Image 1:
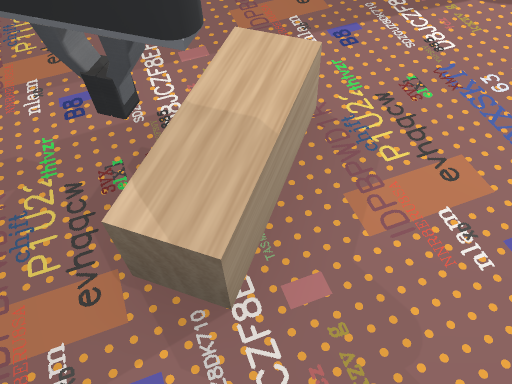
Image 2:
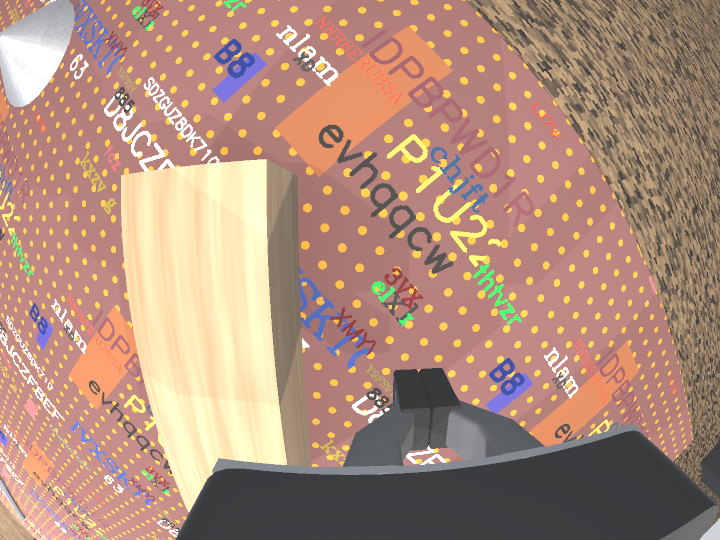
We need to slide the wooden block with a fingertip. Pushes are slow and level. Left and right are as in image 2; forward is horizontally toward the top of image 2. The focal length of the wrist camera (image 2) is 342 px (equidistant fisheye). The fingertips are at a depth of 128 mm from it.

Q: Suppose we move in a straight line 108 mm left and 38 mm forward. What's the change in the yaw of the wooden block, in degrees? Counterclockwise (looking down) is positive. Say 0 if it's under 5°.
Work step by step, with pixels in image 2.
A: The push goes from (417, 387) to (150, 290).
In image 2, it goes mostly left.
The center of mass is at (228, 359).
The push's line passes above the center of mass.
Pushing left, above the center of mass, turns it counterclockwise.
Answer: 38
